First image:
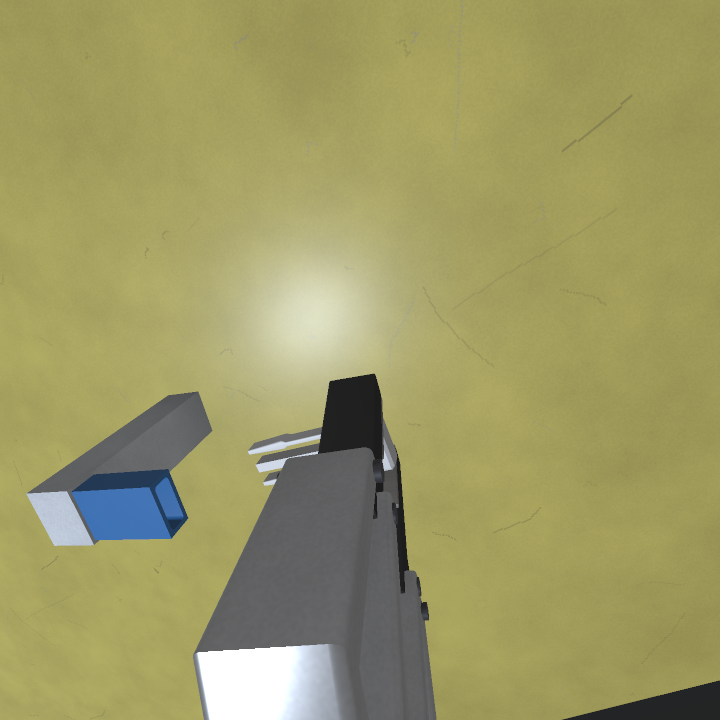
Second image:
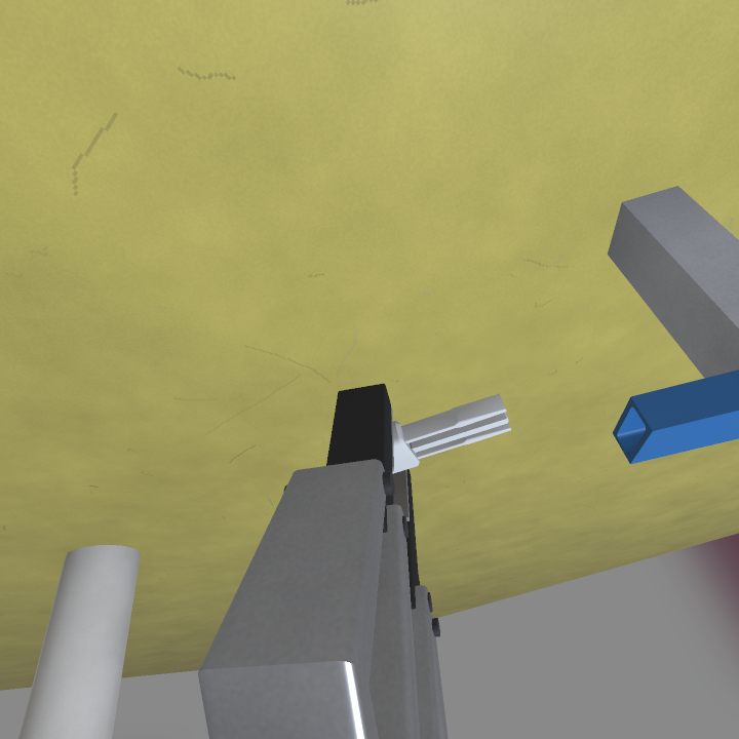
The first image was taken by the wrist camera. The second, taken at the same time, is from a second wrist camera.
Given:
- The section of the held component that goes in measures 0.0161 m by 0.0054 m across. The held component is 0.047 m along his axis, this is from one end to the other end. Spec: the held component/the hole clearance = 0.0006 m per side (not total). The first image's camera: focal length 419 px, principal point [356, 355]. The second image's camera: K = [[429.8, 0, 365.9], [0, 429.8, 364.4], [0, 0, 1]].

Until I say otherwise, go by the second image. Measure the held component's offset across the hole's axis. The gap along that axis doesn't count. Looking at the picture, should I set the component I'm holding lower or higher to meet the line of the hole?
lower

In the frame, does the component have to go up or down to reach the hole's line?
It has to go down in the frame.

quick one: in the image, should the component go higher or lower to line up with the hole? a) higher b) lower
b

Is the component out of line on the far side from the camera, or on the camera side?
On the far side from the camera, 9 mm.

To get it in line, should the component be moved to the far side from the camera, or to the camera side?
To the camera side, 9 mm.

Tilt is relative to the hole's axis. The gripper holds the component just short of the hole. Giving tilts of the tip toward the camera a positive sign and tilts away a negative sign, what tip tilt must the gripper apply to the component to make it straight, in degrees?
-7°

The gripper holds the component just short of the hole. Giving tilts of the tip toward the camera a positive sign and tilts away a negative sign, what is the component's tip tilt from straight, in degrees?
+7°

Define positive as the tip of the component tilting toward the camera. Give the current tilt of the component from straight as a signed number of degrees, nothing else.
7

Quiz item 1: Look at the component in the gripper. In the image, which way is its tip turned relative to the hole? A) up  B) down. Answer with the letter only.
A

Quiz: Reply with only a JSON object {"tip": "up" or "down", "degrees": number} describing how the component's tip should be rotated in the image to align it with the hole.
{"tip": "down", "degrees": 3}
